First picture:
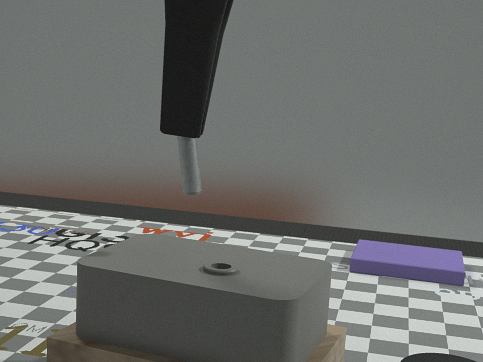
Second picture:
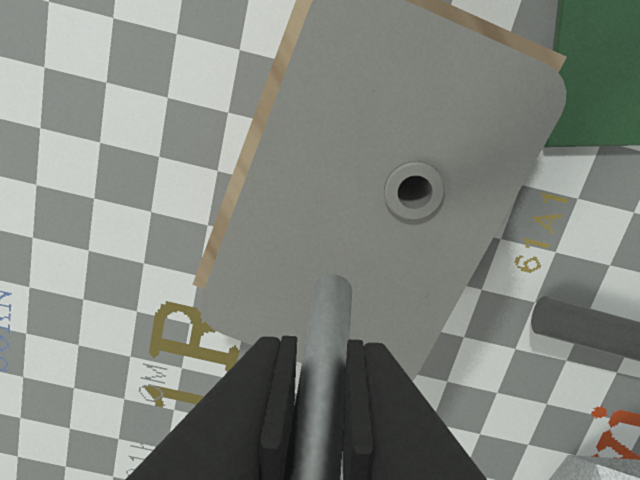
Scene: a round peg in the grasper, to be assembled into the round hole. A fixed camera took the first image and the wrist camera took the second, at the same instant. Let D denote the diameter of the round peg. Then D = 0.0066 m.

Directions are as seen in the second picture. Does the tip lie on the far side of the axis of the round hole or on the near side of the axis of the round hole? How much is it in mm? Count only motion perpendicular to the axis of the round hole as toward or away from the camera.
8 mm to the far side

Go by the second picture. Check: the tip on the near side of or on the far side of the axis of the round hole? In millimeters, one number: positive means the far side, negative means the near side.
8

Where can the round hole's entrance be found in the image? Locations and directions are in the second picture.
[414, 192]

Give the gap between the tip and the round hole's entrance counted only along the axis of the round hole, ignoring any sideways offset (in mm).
21

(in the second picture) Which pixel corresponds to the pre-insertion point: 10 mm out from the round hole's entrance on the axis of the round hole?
[421, 207]

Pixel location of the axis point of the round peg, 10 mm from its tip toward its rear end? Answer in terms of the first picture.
[189, 165]

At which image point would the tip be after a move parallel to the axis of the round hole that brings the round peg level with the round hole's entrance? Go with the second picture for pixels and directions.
[334, 244]

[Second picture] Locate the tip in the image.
[333, 287]

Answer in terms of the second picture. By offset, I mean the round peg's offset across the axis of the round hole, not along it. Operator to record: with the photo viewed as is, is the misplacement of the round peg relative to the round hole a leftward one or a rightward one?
Leftward

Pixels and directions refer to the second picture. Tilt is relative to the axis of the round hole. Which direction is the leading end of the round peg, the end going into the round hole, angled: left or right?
right

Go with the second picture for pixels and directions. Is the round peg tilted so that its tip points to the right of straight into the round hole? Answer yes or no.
yes

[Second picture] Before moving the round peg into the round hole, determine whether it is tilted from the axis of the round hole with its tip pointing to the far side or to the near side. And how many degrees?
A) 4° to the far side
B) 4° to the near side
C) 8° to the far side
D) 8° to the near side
D

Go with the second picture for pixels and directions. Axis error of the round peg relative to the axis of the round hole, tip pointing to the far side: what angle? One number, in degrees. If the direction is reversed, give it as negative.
-8

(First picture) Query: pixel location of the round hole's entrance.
[221, 266]

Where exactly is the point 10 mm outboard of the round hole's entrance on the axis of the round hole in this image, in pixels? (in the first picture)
[222, 236]

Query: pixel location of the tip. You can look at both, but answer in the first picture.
[192, 194]

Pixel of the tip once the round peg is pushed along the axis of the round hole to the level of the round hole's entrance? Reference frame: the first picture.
[189, 251]
